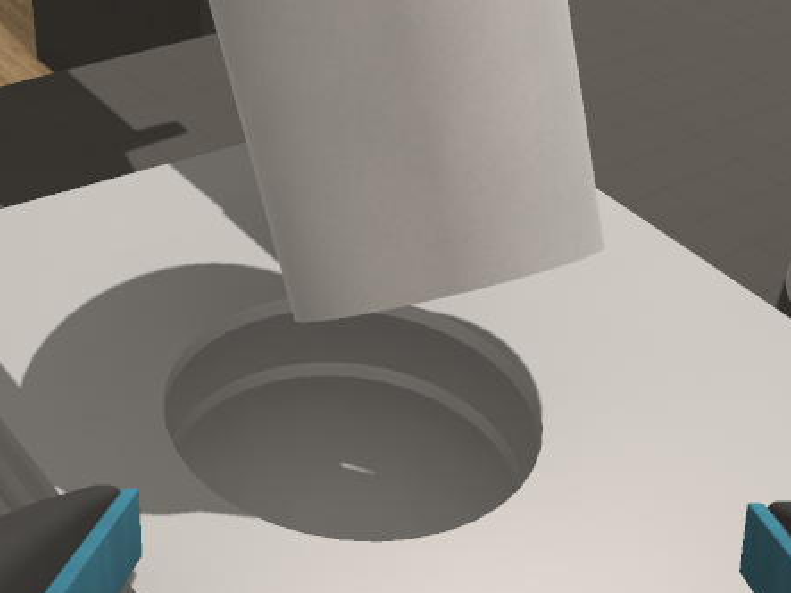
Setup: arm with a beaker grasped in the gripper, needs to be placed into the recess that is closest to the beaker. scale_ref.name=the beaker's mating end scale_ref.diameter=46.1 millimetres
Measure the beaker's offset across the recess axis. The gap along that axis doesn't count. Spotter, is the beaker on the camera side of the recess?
No

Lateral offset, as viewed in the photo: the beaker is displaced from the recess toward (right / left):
Right

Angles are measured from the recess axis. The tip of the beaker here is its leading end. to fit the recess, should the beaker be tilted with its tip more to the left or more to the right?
left

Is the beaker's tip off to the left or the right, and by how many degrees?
The right, 21.0°

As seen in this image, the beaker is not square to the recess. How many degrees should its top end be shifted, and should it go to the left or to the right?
21.0 degrees, to the right

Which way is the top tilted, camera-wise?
Away from the camera.

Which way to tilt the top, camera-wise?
Toward the camera.
